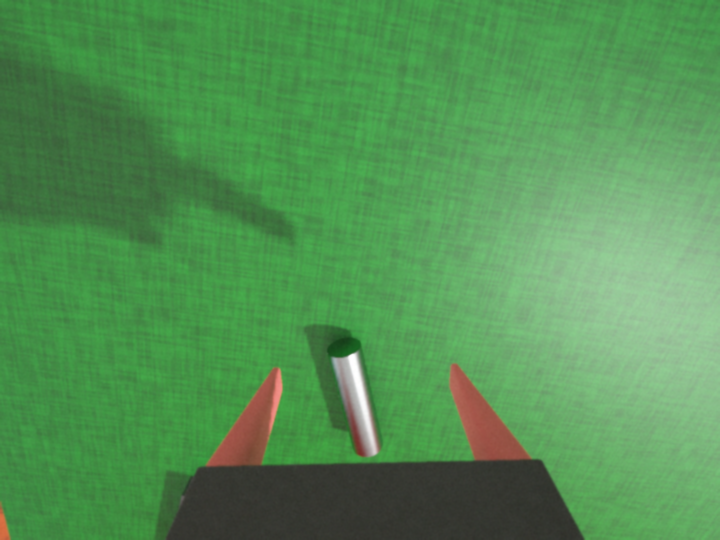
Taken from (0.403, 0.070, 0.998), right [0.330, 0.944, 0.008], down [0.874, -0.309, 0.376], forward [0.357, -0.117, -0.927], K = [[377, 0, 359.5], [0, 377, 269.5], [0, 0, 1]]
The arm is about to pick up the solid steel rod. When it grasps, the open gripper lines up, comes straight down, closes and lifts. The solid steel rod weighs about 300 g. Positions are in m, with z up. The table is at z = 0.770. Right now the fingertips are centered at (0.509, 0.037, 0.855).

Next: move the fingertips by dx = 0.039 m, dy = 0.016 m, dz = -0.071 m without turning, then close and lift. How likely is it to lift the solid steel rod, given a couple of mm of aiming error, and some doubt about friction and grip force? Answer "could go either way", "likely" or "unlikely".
unlikely
